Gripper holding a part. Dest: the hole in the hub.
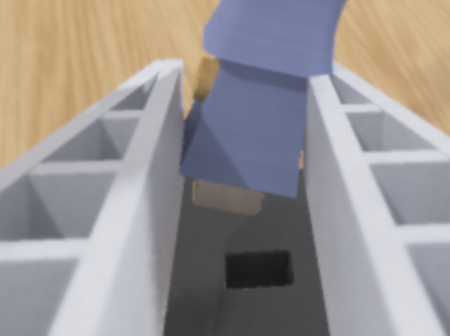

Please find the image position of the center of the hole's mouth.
(258, 269)

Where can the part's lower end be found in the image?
(224, 200)

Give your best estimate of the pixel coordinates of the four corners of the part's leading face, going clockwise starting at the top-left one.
(194, 184), (253, 196), (256, 216), (193, 204)

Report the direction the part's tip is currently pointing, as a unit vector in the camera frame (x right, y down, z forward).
[-0.28, 0.93, 0.23]

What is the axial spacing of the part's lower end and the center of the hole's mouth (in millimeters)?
15.3 mm

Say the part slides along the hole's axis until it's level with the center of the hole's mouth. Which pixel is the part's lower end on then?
(224, 279)

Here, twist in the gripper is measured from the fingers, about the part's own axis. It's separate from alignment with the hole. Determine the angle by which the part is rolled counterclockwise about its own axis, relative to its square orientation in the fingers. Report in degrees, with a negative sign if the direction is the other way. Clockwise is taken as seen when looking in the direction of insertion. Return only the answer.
2

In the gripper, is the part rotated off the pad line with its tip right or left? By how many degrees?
left, 16 degrees

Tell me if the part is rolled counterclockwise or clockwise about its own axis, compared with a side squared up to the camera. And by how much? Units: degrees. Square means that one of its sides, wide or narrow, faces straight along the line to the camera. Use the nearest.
counterclockwise, 9 degrees

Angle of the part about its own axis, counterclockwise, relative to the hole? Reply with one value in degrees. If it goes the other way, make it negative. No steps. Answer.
-3

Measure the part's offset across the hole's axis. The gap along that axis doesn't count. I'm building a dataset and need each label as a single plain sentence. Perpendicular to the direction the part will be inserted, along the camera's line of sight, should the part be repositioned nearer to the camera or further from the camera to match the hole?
It should be repositioned further from the camera.

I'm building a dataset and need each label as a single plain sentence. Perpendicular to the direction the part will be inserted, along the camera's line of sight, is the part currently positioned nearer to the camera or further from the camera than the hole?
It is positioned nearer to the camera.

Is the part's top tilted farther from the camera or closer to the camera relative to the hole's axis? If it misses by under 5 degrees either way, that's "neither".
farther

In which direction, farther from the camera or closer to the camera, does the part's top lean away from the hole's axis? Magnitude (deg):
farther, 15 degrees
